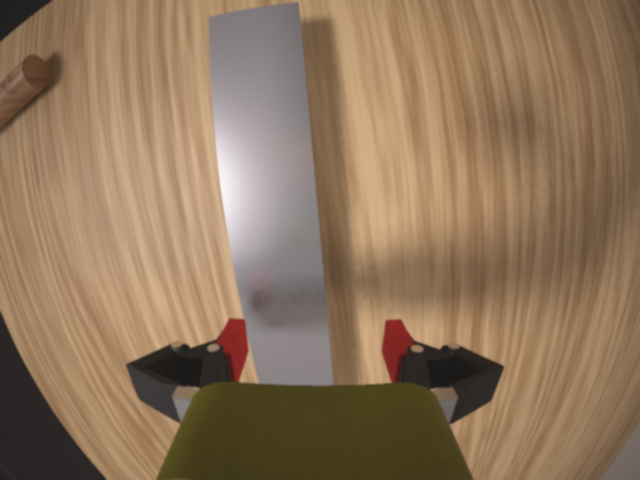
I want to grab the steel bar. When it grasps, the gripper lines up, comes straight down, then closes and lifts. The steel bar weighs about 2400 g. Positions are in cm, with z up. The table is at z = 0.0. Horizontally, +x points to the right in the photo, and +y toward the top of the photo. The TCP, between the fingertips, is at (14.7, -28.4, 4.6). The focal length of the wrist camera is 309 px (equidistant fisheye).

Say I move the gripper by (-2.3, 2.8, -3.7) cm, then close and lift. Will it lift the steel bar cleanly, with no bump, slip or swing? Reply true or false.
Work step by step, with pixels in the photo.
Open fingertips: (216, 251) and (329, 252)
Their height above the table: 0.8 cm
Way in: clear.
The fingers overlap it by 1.8 cm from their tips.
Width at the pads: 4.4 cm
Once gripped, the pads press on it about 5° from head-on.
Weight: about 2400 g
Center of mass: (283, 281), 1.5 cm horizontally from the middle of where it's gripped
That's more twist than the pads can resist.
Answer: false
